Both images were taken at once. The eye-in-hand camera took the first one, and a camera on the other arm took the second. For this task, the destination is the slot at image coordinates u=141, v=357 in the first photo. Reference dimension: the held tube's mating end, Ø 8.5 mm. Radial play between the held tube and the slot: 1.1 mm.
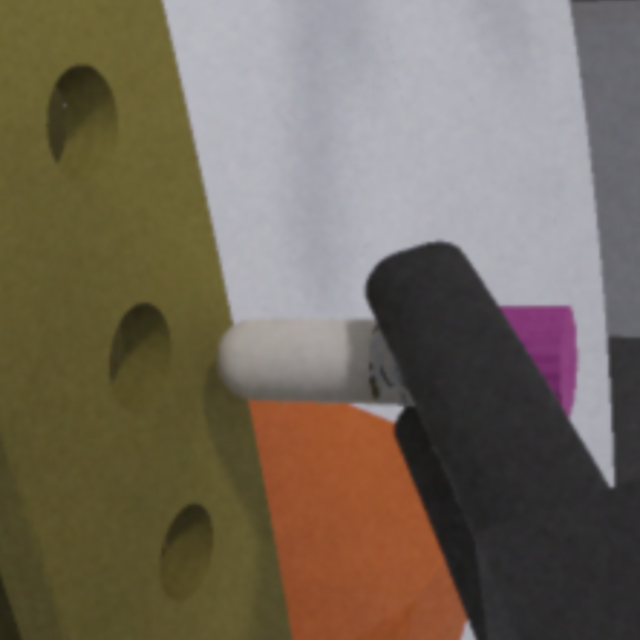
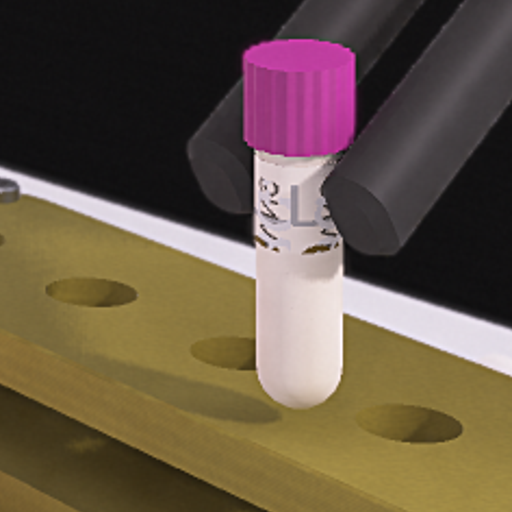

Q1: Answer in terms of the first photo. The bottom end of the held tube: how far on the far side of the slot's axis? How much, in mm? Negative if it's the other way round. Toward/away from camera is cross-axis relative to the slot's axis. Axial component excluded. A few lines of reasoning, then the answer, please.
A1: The first photo: tip at (220, 358), slot at (141, 357)
The second photo: tip at (299, 403), slot at (408, 423)
Let g be the gap along the axis, d the offset away from the first photo's camera, and s the offset downward in the first photo
s ≈ -0.8 mm
In the first photo it looks 8.1 mm out along the axis: 0.83 g + 0.55 d = 8.1
In the second photo it looks -10.8 mm across the axis (right is positive): -0.96 d - 0.27 s = -10.8
Solving: g = 2.2 mm, d = 11.5 mm
=> 11.5

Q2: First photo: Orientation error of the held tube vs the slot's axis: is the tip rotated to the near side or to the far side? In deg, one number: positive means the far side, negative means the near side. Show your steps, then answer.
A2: If it were straight, the held tube would be seen about 60° from end-on
It's seen about 65° from end-on
Its tail end leans 65 - 60 = 5° to the far side, so its tip points to the near side
=> -5

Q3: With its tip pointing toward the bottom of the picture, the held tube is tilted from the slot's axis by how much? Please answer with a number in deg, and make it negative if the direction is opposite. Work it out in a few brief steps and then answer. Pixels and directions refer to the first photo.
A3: Tip at (220, 358)
30 mm back along its center line: (505, 362)
If it were straight, that would be at (497, 385)
The difference has a component of 24.1 px toward the top of the picture
At about 10.8 px/mm, that's 24.1 / 10.8 = 2.2 mm
Its tail end leans asin(2.2 / 30) = 4° that way, so its tip points toward the bottom of the picture
=> 4
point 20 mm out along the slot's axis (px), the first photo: (328, 378)
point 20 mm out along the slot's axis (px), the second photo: (423, 230)
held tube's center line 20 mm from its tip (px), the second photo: (299, 214)
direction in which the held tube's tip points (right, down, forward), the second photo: [0.04, 0.97, 0.26]
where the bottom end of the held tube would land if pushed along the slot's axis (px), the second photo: (297, 424)
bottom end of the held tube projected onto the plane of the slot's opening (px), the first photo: (202, 356)
